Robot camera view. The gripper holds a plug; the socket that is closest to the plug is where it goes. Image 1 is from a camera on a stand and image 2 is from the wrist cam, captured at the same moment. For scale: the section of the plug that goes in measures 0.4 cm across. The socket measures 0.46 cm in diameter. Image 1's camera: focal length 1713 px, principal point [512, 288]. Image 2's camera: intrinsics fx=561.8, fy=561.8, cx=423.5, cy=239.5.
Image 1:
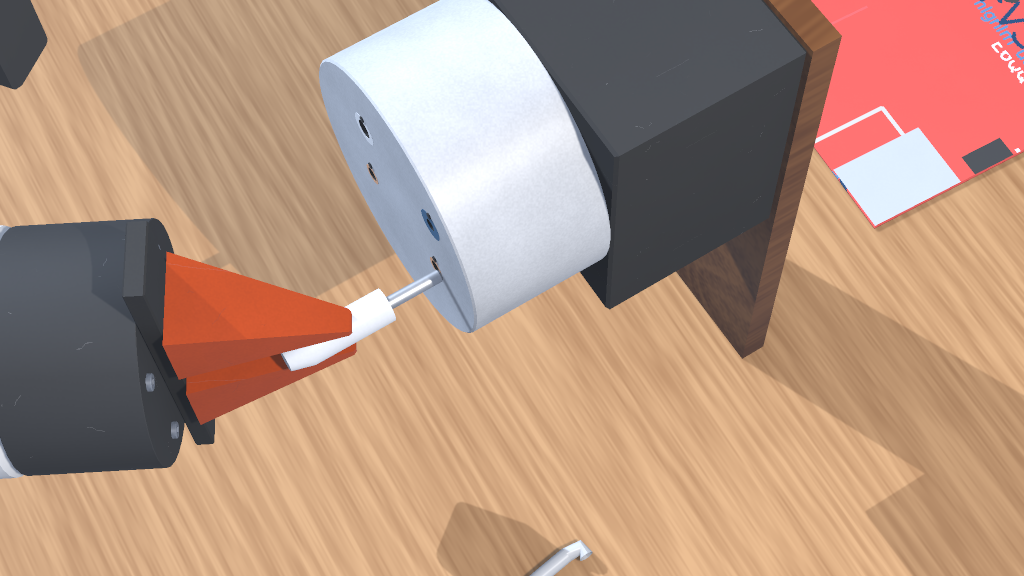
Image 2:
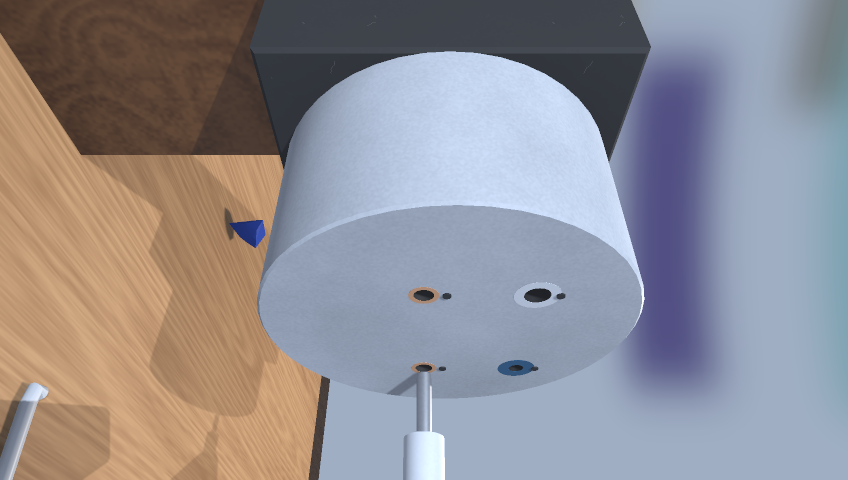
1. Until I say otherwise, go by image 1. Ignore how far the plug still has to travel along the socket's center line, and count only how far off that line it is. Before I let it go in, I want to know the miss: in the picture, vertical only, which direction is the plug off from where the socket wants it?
Down
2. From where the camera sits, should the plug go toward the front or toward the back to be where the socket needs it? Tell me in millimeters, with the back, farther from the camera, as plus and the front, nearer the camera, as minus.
+1.3 mm
